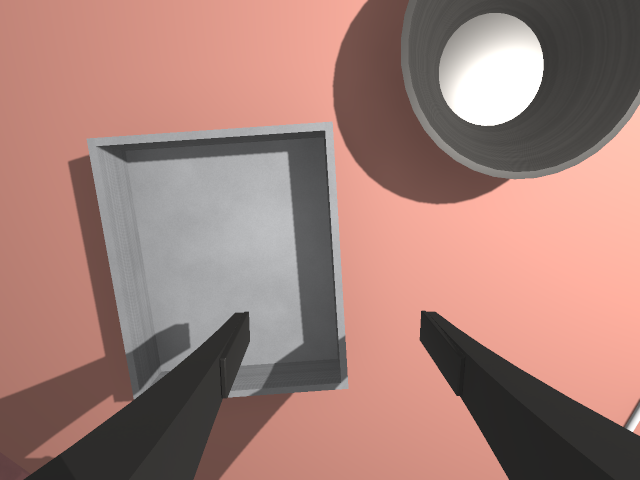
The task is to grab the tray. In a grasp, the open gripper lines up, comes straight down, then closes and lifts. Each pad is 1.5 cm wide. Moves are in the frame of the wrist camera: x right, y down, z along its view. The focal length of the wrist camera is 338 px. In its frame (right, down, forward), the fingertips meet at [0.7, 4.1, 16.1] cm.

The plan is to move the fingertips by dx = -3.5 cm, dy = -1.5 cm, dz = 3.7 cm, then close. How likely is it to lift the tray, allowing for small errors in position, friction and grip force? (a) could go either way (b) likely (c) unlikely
a

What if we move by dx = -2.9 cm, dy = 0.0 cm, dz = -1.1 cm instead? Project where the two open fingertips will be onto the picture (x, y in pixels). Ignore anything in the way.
[177, 332] and [361, 331]

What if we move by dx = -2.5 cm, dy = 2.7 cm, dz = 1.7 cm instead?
[208, 369] and [362, 368]

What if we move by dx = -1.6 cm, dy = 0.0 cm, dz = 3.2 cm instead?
[233, 311] and [375, 311]

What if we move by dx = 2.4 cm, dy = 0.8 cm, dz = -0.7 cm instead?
[299, 347] and [476, 346]
